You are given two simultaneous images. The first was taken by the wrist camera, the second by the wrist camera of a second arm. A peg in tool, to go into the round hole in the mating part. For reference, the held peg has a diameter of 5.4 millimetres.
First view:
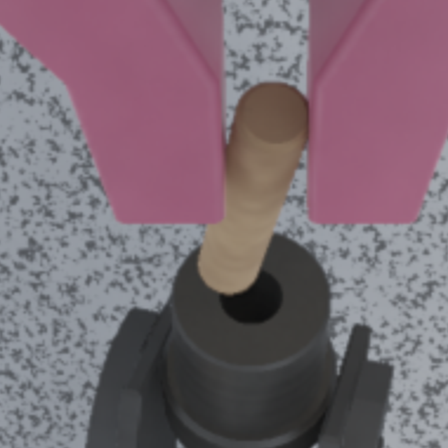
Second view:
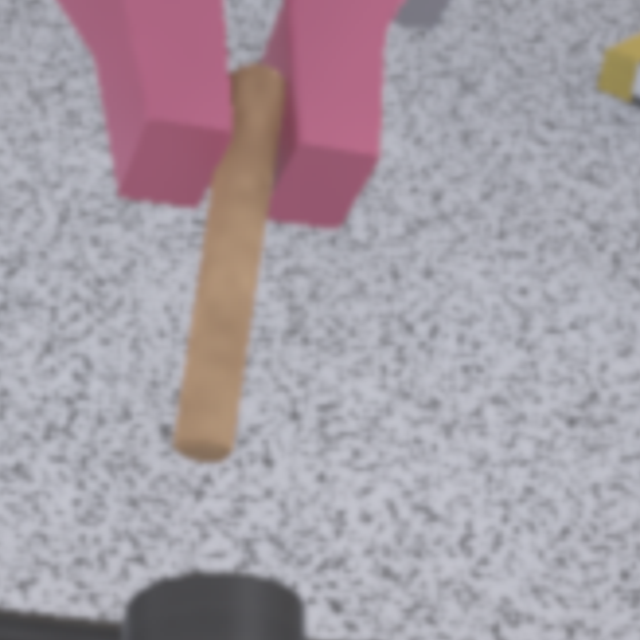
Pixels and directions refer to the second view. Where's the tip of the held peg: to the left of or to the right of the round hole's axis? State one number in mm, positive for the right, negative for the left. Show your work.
Leading end at (201, 455), round hole at (214, 607)
Gap along the axis ≈ 12.7 mm
Pushed straight in, it lands at (203, 587)
Its miss has a component of 11.0 px to the left
Scale that way ≈ 11.48 px/mm
Offset = 11.0 / 11.48 = 1.0 mm
Answer: -1.0

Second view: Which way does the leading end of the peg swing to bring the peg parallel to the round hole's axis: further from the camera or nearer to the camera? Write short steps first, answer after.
Leading end at (201, 455)
30 mm back along its center line: (248, 137)
If it were straight, that would be at (198, 168)
The difference has a component of 37.0 px nearer to the camera
At about 6.96 px/mm, that's 37.0 / 6.96 = 5.3 mm
Its rear end leans asin(5.3 / 30) = 10° that way, so its leading end points further from the camera
Answer: Nearer

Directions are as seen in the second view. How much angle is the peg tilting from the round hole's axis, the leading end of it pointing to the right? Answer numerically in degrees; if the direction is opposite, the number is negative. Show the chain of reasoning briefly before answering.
Leading end at (201, 455)
30 mm back along its center line: (248, 137)
If it were straight, that would be at (198, 168)
The difference has a component of 50.4 px to the right
At about 10.86 px/mm, that's 50.4 / 10.86 = 4.6 mm
Its rear end leans asin(4.6 / 30) = 9° that way, so its leading end points to the left
Answer: -9

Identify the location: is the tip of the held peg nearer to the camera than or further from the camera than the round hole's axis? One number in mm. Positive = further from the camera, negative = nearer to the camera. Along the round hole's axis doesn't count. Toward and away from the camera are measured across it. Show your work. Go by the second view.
The second view: leading end at (201, 455), round hole at (214, 607)
The first view: leading end at (228, 265), round hole at (251, 296)
Let g be the gap along the axis, d the offset away from the second view's camera, and s the offset to the right in the second view
s ≈ -1.0 mm
In the second view it looks 13.3 mm out along the axis: 0.92 g - 0.4 d = 13.3
In the first view it looks 2.7 mm out along the axis: 0.47 g + 0.84 d - 0.26 s = 2.7
Solving: g = 12.6 mm, d = -4.2 mm
Answer: -4.2
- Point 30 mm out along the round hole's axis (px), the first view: (255, 122)
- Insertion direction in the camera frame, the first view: [-0.02, 0.54, 0.84]
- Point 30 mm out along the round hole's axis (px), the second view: (210, 310)
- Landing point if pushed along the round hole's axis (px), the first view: (228, 329)
